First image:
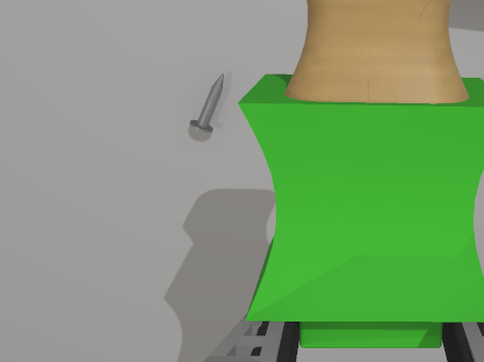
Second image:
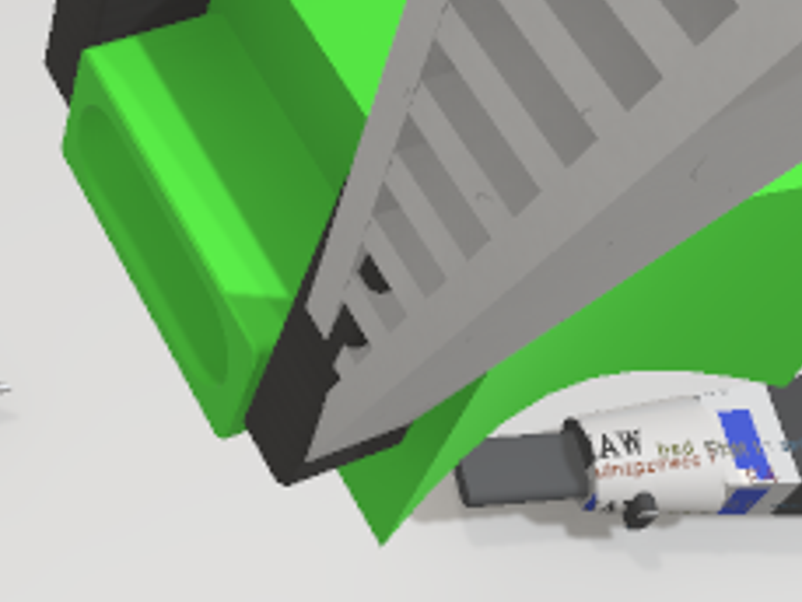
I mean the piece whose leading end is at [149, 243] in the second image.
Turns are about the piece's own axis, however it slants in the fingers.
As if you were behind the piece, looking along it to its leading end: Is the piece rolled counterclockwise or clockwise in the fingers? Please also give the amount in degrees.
0°
